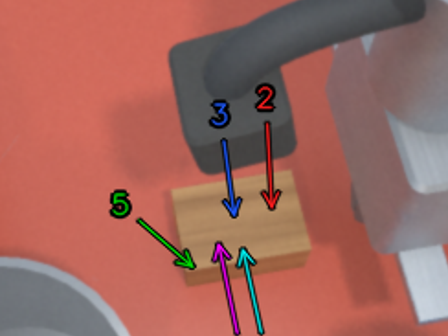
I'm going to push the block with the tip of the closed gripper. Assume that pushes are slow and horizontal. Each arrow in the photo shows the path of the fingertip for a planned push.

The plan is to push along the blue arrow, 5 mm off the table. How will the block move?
It slides along with almost no turn.

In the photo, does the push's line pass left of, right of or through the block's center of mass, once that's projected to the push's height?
Through it

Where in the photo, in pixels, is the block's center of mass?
(238, 228)

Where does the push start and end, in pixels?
From (223, 140) to (234, 214)
